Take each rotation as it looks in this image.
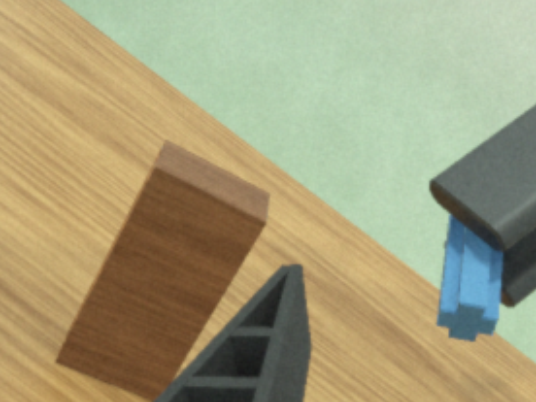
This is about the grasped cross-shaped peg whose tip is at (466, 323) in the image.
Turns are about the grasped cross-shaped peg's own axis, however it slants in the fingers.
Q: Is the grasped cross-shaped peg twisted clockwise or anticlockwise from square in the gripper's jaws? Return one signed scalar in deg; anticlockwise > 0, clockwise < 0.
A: -19
